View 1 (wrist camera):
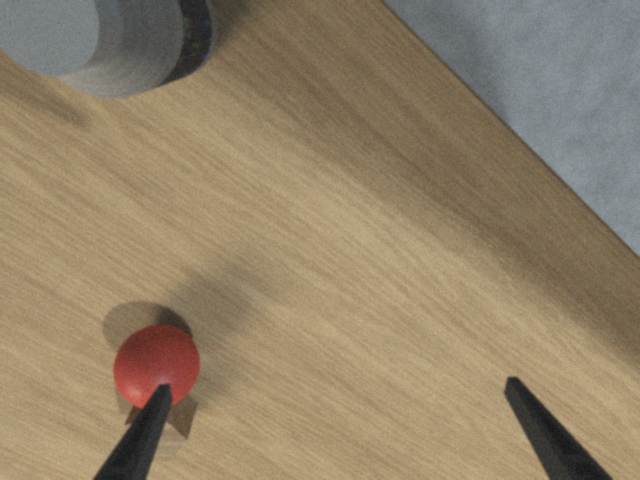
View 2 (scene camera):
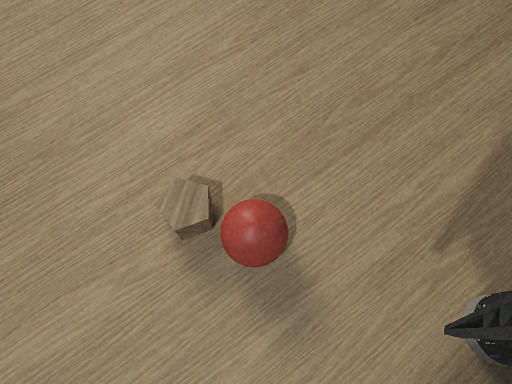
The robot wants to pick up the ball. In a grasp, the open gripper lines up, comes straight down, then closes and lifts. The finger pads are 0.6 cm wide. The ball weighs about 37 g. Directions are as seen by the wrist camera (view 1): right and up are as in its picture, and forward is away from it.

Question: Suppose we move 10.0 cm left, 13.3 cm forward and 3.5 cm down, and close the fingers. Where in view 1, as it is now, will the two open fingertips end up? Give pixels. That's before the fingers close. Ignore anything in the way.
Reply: [77, 374] and [244, 370]

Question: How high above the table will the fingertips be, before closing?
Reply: 3.0 cm

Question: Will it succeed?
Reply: Yes

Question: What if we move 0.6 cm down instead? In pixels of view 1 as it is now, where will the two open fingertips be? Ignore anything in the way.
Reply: [171, 414] and [505, 407]

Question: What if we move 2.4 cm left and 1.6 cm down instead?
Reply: [90, 447] and [426, 439]
